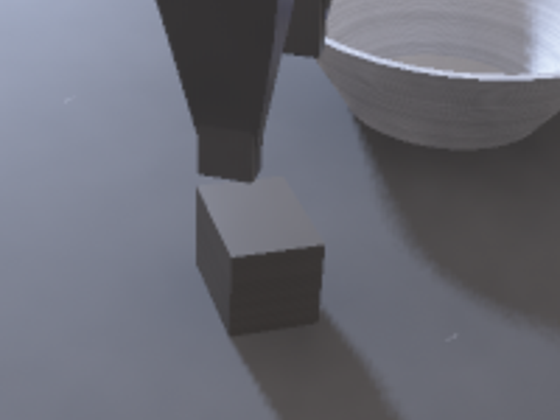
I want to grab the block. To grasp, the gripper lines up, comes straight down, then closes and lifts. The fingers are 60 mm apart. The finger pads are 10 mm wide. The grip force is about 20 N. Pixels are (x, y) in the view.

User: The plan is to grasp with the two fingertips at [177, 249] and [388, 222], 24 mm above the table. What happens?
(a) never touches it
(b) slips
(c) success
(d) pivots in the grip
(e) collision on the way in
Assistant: c
